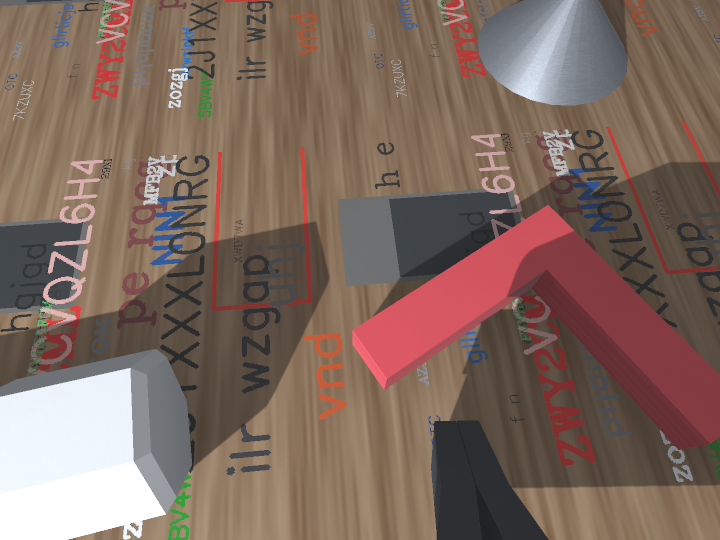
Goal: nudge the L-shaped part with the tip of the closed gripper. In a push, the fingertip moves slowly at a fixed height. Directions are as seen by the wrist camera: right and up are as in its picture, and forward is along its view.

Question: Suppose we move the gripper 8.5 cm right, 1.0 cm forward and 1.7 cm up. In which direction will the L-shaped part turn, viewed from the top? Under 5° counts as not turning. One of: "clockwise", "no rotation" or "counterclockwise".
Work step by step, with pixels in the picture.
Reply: The push goes from [454, 444] to [711, 380].
In the picture, it goes mostly right.
The center of mass is at [539, 314].
The push's line passes below the center of mass.
Pushing right, below the center of mass, turns it counterclockwise.
Answer: counterclockwise
